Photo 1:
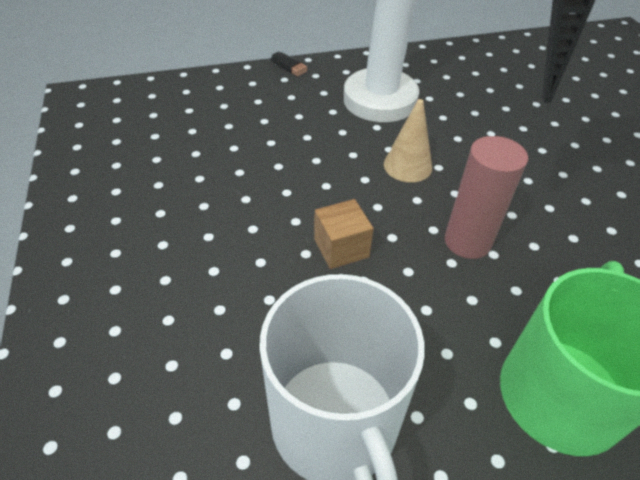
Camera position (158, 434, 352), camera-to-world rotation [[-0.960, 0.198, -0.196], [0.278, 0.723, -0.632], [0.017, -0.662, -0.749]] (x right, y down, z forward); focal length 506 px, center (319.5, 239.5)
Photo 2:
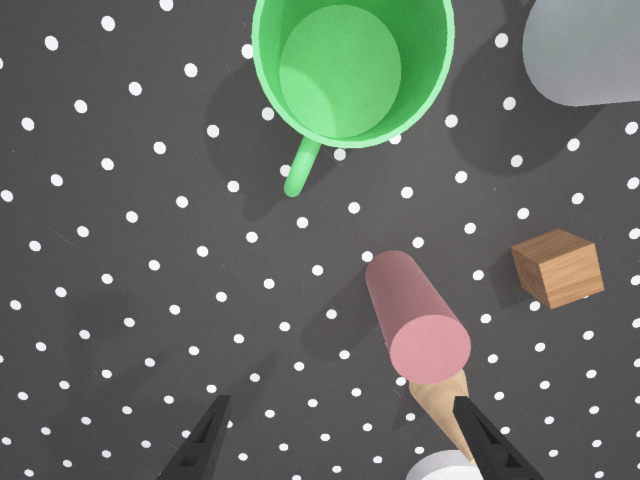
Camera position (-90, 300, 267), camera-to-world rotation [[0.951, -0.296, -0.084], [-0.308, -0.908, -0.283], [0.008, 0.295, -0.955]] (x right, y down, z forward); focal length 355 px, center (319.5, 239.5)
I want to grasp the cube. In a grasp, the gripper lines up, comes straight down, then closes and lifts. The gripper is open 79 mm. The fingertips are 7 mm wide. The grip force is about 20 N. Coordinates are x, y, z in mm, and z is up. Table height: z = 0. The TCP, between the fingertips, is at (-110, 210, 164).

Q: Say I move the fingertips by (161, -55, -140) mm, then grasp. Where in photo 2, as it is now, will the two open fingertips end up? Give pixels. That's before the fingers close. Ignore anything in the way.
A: (506, 266) and (613, 266)

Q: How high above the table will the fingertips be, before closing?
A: 24 mm

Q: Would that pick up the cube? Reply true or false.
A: true
